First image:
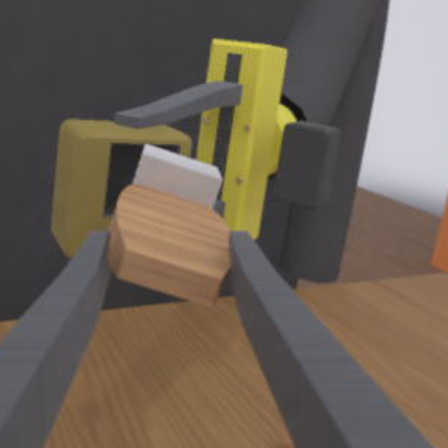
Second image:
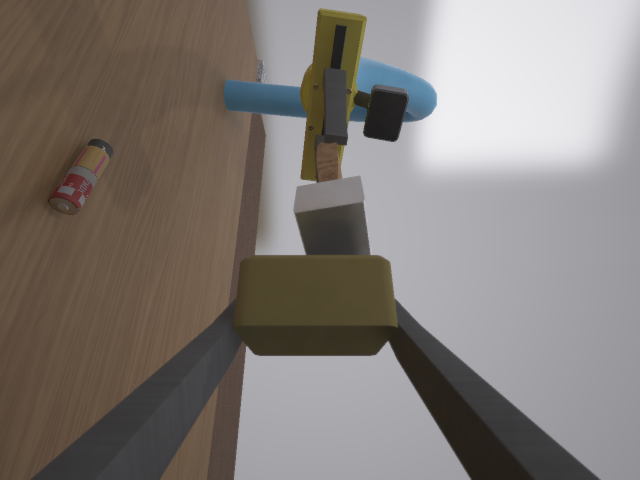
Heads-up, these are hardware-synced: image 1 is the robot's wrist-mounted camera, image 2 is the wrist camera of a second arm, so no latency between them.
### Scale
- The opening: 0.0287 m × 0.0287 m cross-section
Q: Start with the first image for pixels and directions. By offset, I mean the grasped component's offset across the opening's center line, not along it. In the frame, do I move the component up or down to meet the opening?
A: down

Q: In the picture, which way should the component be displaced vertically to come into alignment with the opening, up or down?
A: Down

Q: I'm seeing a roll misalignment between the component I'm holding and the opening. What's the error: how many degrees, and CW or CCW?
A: 12° CW

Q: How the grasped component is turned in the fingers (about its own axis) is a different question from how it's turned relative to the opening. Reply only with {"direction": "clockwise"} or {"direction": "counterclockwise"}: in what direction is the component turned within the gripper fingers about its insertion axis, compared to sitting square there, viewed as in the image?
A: {"direction": "clockwise"}

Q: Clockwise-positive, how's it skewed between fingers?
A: +18°

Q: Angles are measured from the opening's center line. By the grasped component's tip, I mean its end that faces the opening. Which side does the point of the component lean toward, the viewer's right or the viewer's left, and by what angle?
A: The viewer's right, 25°

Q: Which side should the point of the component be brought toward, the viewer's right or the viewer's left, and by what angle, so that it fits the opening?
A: The viewer's left, 25°

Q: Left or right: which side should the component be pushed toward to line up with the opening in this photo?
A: left

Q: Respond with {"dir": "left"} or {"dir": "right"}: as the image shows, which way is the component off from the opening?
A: {"dir": "right"}

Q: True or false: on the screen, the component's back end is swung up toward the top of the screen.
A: True

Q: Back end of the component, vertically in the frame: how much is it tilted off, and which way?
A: 5°, up

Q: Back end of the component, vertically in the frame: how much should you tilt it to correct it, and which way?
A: 5°, down
